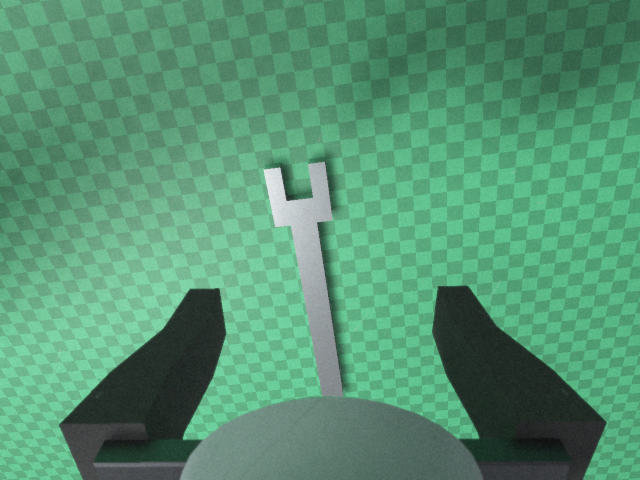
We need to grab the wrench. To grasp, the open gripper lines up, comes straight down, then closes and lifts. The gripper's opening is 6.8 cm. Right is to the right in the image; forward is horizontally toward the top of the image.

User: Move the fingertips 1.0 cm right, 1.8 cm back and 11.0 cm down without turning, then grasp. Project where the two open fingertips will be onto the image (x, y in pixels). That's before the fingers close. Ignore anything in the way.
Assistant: [283, 217] and [403, 216]

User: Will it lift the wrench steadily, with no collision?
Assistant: No.
